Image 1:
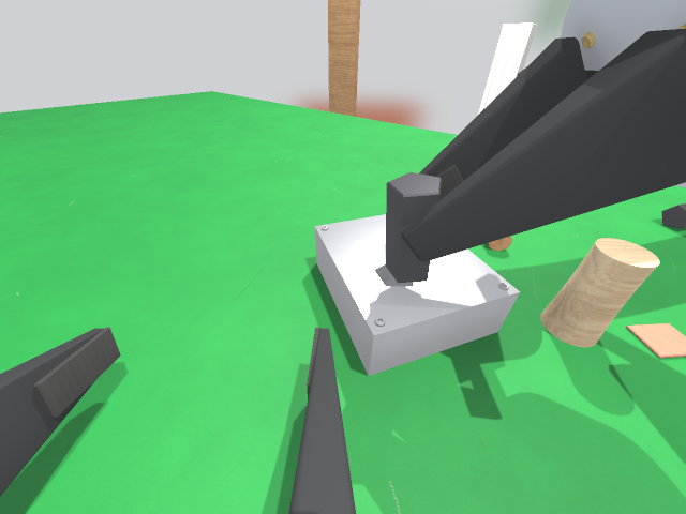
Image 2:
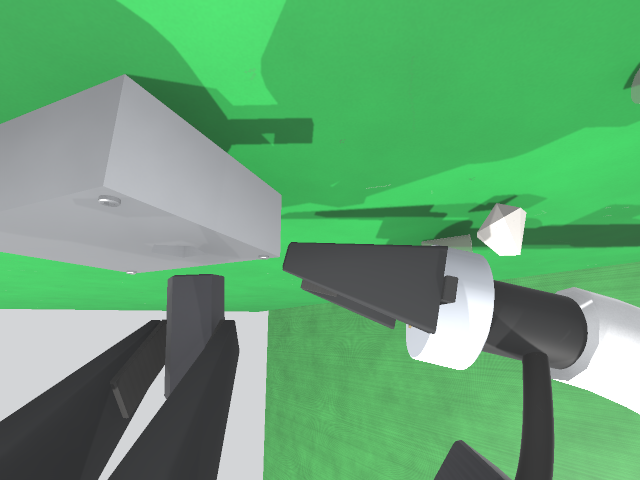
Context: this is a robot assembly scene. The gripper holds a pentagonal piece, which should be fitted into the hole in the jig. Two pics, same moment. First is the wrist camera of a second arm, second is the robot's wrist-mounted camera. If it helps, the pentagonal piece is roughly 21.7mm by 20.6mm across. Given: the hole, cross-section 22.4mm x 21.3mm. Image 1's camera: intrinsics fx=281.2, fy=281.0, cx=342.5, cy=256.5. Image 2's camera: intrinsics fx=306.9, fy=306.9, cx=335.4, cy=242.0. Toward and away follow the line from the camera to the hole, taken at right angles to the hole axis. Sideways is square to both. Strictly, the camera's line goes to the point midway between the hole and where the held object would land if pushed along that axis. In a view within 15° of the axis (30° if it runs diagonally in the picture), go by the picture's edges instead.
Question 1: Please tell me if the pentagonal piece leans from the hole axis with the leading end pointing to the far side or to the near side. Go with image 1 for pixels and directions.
Far side
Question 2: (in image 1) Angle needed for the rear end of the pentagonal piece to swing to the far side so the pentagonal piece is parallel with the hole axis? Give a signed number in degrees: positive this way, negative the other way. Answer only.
4
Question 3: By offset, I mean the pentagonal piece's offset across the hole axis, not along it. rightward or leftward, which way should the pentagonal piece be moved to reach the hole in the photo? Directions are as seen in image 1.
leftward
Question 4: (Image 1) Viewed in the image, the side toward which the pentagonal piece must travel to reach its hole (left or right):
Left
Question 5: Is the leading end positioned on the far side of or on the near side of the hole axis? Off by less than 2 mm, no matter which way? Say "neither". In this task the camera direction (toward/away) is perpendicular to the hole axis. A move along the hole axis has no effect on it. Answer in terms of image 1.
Near side
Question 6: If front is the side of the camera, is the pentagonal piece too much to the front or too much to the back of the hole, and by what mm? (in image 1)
Too much to the front, 8.5 mm.
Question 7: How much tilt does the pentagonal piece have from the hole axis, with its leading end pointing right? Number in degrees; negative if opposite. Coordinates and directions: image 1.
5
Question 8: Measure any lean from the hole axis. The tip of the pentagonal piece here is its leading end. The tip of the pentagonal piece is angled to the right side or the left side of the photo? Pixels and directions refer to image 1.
It is angled to the right side.
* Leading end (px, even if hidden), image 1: (408,269)
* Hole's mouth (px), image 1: (395,274)
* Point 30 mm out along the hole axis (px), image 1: (404,226)
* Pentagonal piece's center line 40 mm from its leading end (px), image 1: (415,195)
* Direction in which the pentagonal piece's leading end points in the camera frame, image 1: [0.08, 0.77, 0.63]
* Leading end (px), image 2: (195,276)
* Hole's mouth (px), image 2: (178,251)
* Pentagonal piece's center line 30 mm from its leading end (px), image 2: (194,354)
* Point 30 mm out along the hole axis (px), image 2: (169,324)
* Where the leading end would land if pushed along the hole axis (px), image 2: (198,248)
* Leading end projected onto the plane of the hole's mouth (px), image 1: (404,286)
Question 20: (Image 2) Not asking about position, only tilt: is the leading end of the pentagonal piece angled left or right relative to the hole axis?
Left
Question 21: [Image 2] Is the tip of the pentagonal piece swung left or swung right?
It's swung left.
